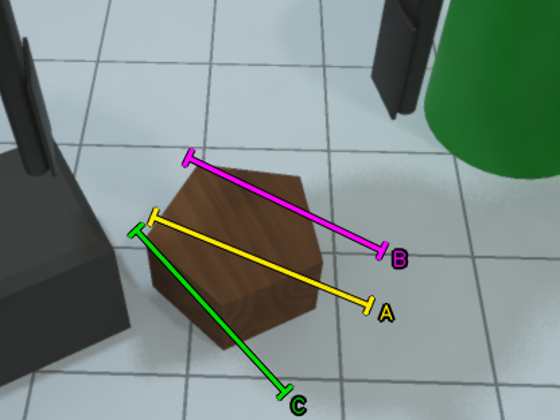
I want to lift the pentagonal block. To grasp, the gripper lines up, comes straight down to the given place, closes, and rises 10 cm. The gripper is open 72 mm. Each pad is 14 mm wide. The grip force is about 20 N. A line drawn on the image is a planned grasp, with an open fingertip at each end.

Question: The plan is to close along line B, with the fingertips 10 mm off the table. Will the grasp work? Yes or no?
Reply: No
